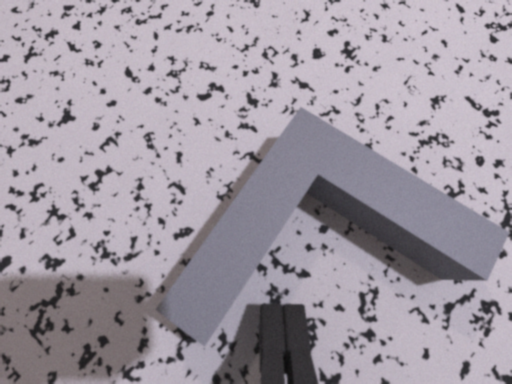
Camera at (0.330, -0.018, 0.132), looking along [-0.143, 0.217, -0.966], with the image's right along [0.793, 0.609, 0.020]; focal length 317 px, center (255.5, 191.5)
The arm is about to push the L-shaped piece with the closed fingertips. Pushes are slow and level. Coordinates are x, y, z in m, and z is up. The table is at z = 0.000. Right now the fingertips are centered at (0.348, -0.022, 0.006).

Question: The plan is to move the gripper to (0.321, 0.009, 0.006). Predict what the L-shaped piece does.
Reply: It slides, and turns clockwise by about 20° (seen from above).
